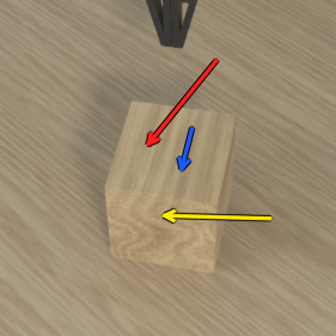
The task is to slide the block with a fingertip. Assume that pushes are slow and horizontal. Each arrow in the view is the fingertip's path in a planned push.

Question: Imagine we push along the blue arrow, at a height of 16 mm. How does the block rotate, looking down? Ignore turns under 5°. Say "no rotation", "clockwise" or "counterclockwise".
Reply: no rotation
